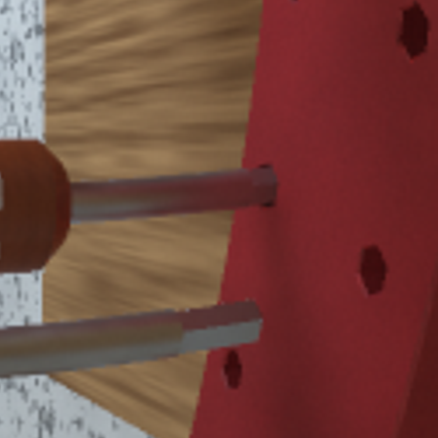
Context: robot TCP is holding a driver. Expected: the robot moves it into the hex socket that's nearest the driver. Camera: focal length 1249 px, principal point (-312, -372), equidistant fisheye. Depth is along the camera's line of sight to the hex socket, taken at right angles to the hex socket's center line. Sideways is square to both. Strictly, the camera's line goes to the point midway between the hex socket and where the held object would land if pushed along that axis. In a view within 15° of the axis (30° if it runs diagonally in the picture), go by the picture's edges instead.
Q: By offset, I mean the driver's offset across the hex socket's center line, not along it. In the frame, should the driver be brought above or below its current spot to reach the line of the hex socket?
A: Above
